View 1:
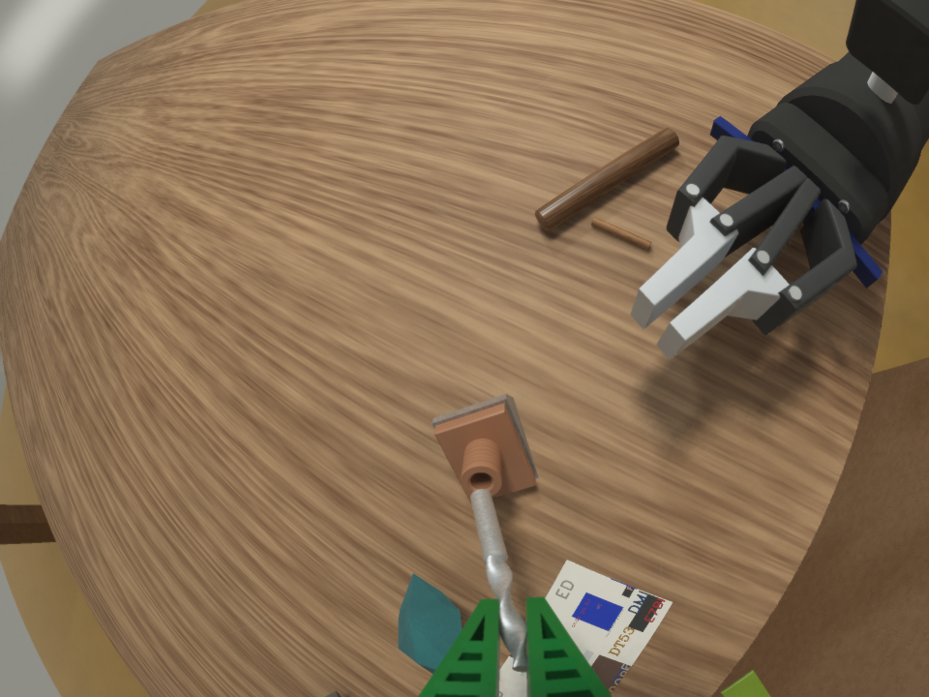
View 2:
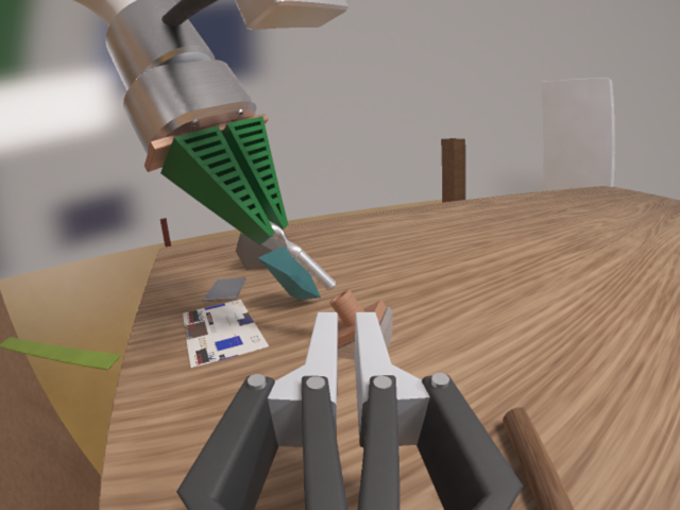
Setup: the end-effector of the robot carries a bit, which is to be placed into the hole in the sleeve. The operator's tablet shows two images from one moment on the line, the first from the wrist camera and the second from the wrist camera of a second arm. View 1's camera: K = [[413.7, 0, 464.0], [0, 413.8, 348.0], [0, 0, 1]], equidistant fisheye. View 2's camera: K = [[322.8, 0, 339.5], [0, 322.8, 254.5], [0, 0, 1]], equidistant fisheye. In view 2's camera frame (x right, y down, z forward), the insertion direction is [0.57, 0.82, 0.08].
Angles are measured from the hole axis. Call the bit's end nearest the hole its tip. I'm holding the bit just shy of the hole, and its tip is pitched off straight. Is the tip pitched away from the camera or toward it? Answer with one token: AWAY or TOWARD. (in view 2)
AWAY
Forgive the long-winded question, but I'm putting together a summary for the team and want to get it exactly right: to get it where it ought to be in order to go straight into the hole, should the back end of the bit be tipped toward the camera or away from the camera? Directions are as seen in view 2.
Away
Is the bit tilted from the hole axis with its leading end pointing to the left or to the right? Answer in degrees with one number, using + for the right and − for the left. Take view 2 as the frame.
11
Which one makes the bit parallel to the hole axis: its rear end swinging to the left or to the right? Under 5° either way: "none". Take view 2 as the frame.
right
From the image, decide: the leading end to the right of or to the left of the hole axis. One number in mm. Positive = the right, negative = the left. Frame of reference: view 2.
0
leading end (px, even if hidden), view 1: [480, 495]
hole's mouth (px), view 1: [481, 482]
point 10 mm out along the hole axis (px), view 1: [480, 500]
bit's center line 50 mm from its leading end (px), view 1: [510, 618]
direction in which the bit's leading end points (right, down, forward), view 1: [-0.13, -0.38, 0.92]
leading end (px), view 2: [332, 287]
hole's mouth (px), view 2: [339, 296]
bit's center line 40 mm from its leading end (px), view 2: [285, 241]
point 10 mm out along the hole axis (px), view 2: [329, 283]
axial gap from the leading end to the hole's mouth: 7 mm
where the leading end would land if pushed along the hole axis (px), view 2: [339, 296]
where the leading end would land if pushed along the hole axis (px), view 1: [481, 482]
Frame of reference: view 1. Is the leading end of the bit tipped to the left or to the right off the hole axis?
left
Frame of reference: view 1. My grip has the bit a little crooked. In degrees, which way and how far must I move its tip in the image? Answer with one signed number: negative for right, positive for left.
-11°
